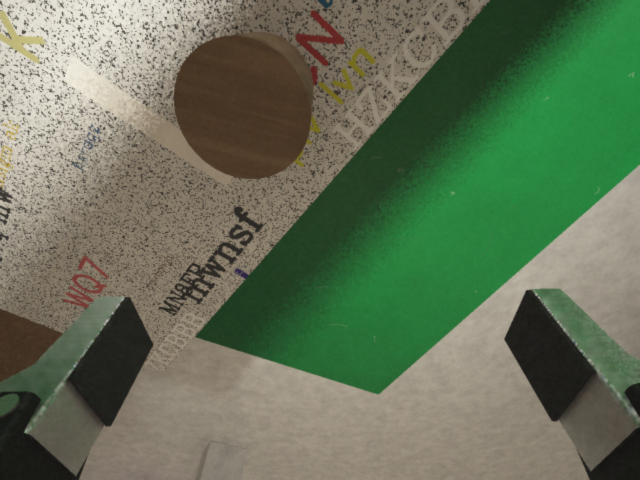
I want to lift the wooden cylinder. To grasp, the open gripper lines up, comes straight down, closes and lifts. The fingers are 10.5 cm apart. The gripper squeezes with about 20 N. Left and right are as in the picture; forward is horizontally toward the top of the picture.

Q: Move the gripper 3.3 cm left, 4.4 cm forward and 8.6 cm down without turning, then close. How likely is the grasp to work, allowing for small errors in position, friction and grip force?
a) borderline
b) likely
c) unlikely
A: b

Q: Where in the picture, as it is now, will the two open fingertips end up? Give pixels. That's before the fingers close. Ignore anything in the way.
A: (127, 97) and (371, 90)
